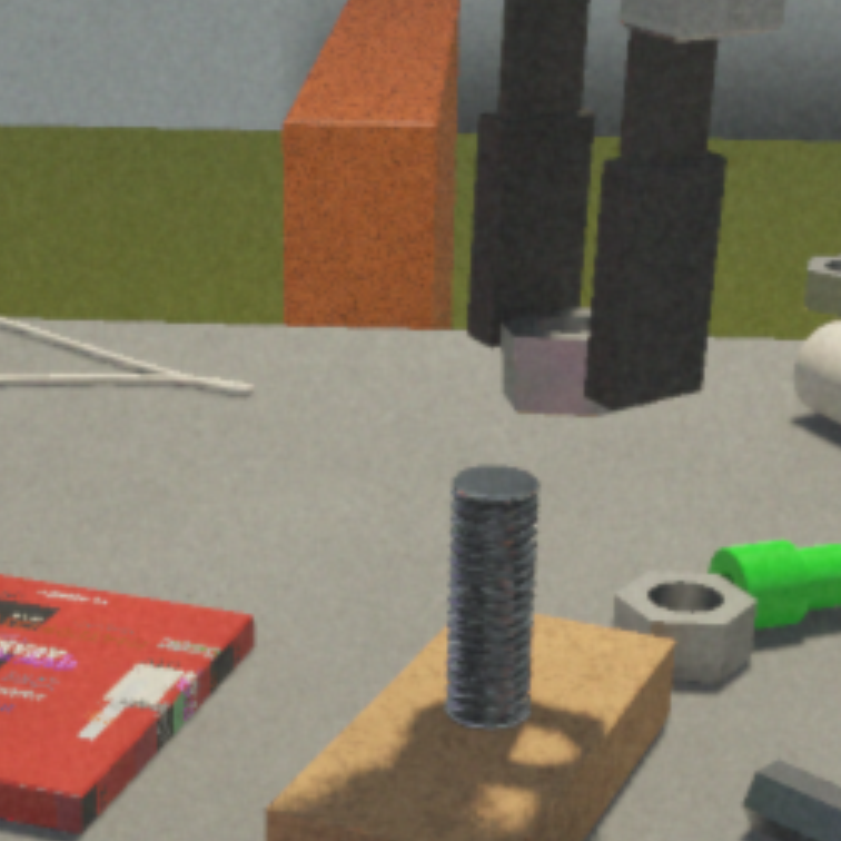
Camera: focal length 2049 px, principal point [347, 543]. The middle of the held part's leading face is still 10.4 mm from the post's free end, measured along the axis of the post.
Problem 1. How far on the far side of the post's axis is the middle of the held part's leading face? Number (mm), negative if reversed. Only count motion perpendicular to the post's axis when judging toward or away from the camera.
+15.0
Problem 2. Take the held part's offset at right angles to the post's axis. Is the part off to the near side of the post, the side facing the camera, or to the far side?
far
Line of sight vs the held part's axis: 77°
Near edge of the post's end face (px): [494, 495]
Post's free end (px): [495, 480]
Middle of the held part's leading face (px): [580, 398]
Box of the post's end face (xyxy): [454, 465, 537, 495]
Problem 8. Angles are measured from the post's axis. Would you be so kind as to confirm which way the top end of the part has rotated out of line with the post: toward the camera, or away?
Away
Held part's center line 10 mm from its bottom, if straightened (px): [583, 345]
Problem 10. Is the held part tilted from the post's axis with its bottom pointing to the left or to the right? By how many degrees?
Right, 4°
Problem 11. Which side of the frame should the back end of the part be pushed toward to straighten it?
Right
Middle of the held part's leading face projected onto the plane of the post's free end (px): [577, 453]
